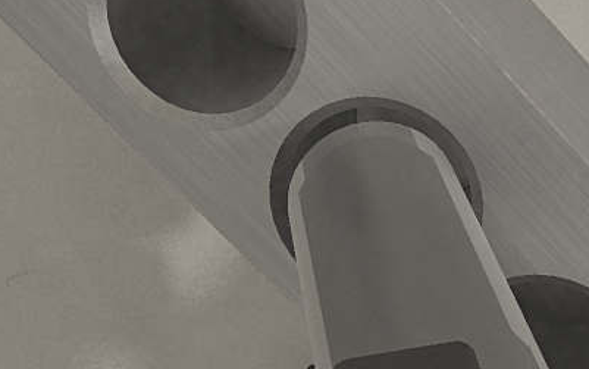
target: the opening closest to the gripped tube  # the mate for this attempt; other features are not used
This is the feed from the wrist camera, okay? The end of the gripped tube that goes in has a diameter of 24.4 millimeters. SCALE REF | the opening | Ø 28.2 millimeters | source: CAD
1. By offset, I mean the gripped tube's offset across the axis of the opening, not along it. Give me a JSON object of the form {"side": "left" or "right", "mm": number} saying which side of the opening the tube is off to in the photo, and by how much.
{"side": "right", "mm": 1}

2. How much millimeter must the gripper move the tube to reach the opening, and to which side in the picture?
1 mm to the left

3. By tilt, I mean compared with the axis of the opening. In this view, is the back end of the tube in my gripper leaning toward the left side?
No

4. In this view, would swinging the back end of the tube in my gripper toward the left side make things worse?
No

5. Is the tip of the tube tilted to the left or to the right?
The tip is tilted to the left.

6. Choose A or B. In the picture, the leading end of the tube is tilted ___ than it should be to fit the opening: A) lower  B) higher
B

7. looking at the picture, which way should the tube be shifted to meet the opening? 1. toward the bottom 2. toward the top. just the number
1
